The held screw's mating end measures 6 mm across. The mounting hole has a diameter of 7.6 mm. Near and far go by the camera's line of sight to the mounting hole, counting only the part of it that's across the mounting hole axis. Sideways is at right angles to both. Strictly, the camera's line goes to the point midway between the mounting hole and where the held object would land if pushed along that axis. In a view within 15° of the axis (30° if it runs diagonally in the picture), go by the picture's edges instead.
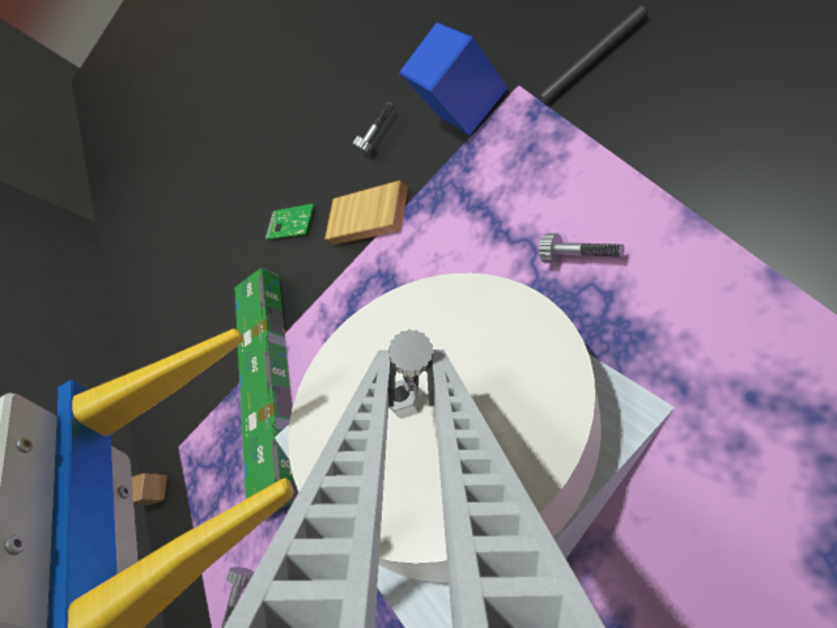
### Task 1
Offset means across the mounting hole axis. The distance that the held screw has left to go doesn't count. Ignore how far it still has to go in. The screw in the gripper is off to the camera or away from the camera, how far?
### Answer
To the camera, 3.4 mm.
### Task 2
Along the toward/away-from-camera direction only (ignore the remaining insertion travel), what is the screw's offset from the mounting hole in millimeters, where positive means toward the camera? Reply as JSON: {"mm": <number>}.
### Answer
{"mm": 3.4}
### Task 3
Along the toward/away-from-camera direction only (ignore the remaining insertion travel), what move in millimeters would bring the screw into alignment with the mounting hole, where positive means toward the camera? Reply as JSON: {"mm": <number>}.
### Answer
{"mm": -3.4}
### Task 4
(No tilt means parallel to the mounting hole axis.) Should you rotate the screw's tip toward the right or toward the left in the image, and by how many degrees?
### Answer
Toward the right, 9°
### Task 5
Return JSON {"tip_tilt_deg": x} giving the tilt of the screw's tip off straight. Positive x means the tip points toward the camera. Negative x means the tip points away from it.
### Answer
{"tip_tilt_deg": -23}
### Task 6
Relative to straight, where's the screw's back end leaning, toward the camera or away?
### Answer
It's leaning toward the camera.
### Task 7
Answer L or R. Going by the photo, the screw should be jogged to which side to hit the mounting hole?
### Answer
L
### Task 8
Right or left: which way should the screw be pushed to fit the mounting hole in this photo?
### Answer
It should be pushed to the left.
